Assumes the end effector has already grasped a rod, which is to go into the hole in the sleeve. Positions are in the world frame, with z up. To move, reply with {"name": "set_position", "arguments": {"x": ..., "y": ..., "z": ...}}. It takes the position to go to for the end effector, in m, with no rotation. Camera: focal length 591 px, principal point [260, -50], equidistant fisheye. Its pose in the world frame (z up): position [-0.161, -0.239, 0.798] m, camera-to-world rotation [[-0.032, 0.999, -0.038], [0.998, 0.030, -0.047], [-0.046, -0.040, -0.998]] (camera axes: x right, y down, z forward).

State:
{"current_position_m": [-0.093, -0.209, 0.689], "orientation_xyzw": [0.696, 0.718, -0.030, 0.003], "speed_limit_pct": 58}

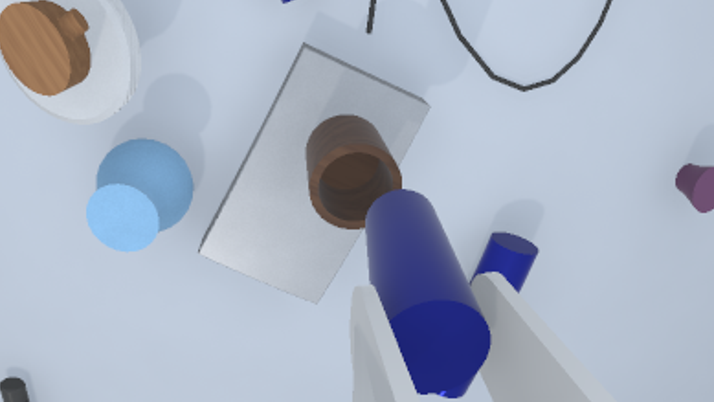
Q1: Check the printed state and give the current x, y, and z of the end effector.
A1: [-0.093, -0.209, 0.689]
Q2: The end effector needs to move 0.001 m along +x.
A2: {"name": "set_position", "arguments": {"x": -0.092, "y": -0.209, "z": 0.689}}
